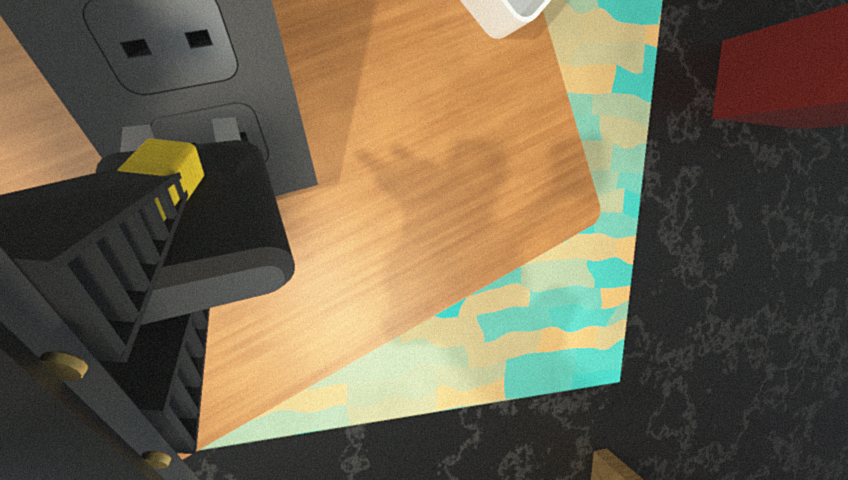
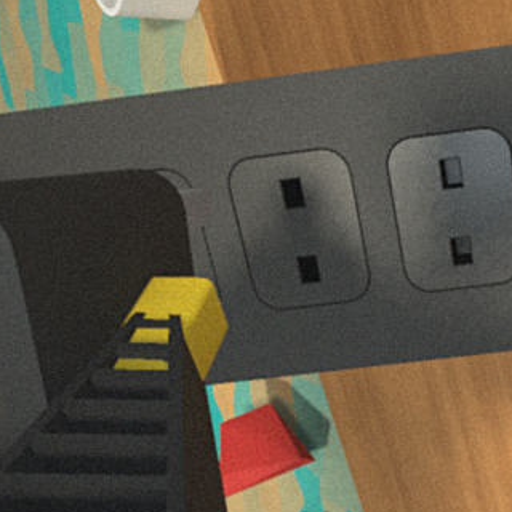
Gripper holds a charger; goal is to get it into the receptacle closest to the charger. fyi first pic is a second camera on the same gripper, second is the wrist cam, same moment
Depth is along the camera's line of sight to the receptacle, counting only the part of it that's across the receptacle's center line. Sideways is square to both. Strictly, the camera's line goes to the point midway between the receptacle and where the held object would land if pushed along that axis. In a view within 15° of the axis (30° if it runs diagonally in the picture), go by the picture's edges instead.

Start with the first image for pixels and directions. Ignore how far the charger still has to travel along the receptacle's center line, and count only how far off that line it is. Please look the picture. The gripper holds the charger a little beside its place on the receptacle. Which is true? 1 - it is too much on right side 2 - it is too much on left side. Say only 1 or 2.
1
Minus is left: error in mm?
3 mm
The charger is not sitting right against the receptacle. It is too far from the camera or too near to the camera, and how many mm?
Too near to the camera, by 1 mm.
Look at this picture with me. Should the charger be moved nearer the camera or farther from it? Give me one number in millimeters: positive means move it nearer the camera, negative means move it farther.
-1 mm
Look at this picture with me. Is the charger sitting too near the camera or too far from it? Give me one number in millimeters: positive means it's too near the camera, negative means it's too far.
+1 mm
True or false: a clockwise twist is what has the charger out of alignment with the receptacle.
True
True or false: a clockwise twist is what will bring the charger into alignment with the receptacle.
False
